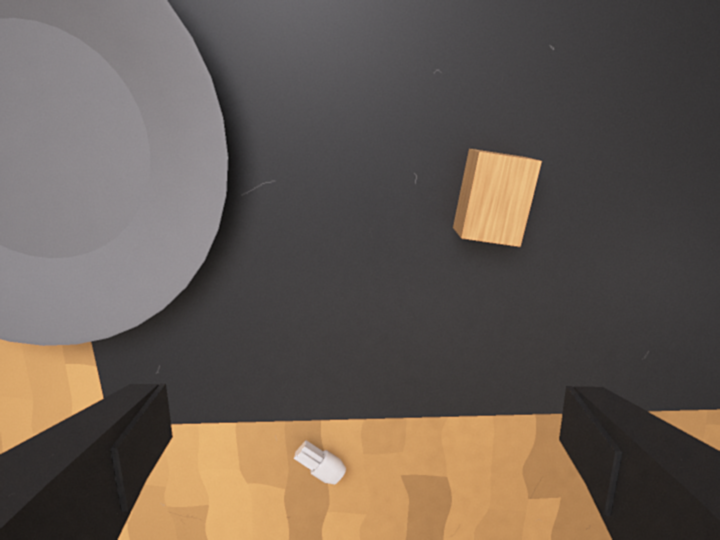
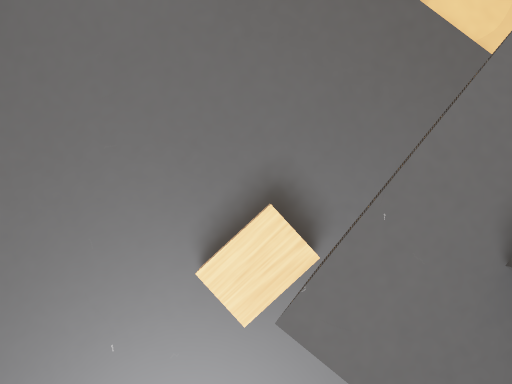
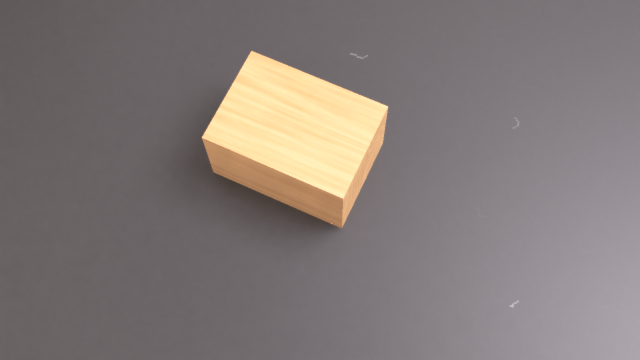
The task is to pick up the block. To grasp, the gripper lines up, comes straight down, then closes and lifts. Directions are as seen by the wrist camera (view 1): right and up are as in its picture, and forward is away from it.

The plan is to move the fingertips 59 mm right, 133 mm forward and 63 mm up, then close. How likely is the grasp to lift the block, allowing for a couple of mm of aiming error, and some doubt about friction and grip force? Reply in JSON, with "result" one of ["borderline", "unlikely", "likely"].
{"result": "likely"}
